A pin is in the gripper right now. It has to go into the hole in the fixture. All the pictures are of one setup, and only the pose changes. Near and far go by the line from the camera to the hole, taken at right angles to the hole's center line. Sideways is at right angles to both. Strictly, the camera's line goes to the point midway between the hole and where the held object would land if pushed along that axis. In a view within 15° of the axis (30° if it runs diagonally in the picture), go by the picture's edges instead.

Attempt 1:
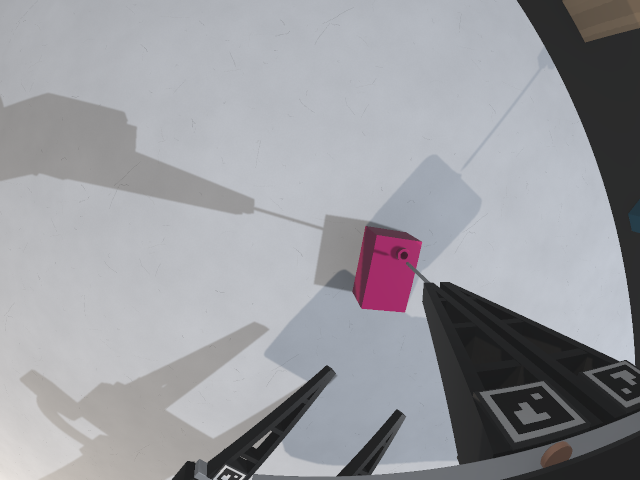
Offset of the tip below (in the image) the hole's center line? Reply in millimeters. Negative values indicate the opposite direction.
2.9
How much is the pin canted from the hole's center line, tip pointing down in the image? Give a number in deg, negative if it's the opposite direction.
4

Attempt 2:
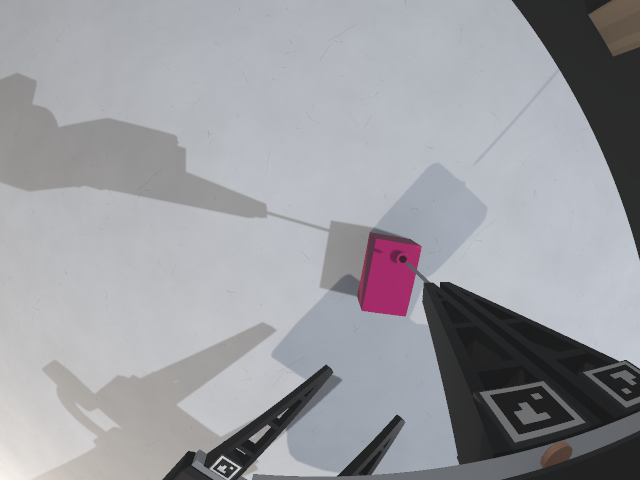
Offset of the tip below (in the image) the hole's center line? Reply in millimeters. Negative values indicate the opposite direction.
0.0
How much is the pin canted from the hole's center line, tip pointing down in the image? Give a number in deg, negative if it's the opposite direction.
0

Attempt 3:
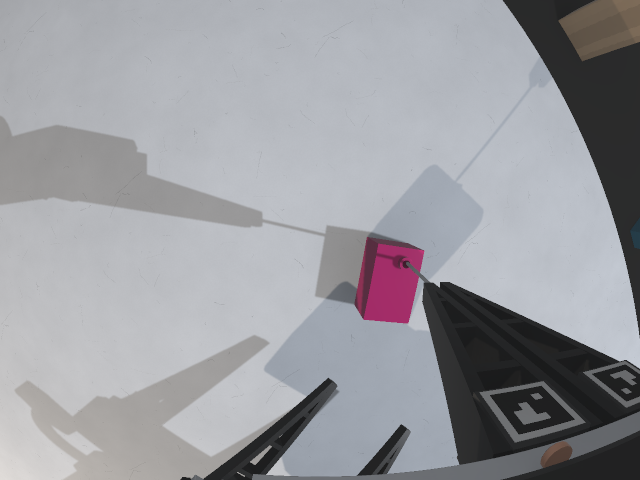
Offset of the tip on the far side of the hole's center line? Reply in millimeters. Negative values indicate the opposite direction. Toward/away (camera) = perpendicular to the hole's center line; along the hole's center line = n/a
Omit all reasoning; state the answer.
-0.6
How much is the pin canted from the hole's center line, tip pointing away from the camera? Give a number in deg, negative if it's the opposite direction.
5
